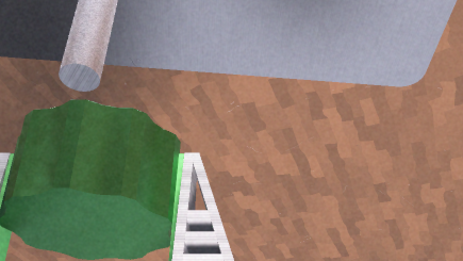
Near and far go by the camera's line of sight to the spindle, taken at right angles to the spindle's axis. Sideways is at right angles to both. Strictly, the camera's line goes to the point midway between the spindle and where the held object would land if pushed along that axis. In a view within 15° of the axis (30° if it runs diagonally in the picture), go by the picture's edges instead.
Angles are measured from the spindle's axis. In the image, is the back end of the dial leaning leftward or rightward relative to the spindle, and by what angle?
Rightward, 2°

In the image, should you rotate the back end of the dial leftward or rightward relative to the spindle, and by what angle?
Leftward, 2°

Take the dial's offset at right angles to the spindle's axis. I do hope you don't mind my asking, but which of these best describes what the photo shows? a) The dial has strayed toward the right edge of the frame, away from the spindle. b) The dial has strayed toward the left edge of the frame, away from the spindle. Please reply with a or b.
a

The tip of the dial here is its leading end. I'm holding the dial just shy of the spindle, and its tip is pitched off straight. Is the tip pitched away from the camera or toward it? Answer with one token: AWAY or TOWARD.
TOWARD

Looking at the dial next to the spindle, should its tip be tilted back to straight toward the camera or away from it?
Its tip should be tilted back away from the camera.

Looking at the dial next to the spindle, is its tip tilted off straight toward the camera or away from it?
Its tip is tilted off toward the camera.

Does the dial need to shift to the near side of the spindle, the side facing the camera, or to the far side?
far

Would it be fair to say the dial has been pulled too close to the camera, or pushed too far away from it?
pulled
